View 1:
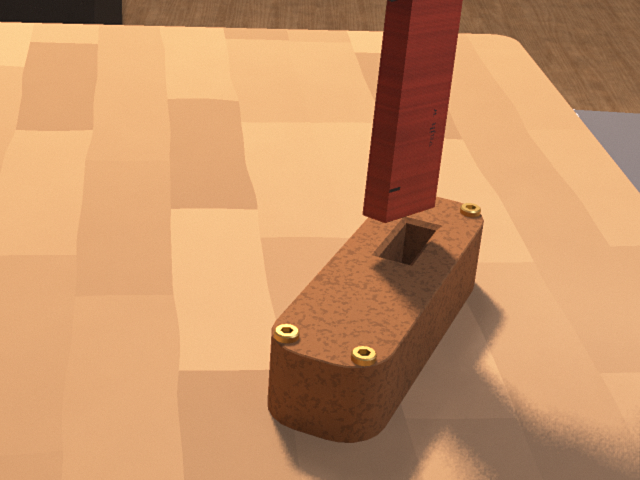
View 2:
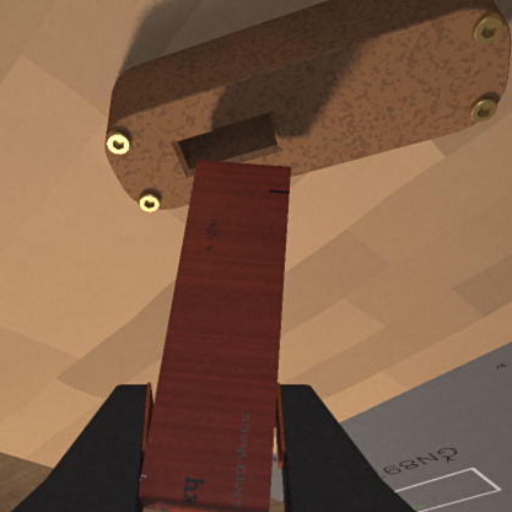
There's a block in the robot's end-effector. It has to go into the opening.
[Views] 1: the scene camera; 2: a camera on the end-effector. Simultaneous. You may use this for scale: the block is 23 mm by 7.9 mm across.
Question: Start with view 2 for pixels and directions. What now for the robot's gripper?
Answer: Tilt the block's tail end 8° to the right and 4° toward the viewer, pivoting on its tip. Turn it 18° anticlockwise, as seen from its tail end. Shift the block 3 mm to the left and 2 mm toward the viewer. Then slide it straight in.
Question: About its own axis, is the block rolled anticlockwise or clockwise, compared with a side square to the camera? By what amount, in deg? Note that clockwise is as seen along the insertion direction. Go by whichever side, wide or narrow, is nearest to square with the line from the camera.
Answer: 3° anticlockwise
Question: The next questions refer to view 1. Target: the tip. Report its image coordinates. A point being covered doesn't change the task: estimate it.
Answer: (399, 211)
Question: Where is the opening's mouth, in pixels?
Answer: (407, 240)
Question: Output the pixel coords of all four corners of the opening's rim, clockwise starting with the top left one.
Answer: (406, 218), (436, 226), (409, 262), (377, 254)
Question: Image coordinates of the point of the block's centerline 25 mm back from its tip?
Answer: (410, 123)
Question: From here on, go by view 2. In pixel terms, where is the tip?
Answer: (243, 175)
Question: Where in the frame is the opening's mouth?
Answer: (227, 146)
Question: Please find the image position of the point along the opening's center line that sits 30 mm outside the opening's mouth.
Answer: (232, 227)
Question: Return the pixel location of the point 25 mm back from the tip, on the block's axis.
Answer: (234, 251)
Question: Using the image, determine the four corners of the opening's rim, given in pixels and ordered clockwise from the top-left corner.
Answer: (177, 144), (269, 116), (278, 147), (189, 172)
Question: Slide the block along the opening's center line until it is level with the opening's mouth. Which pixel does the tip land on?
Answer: (241, 151)
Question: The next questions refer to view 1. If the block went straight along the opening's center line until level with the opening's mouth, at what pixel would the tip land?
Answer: (395, 242)
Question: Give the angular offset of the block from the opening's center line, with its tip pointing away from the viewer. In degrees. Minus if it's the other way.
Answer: -8
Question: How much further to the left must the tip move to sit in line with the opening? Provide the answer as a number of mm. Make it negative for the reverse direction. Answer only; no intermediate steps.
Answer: -3
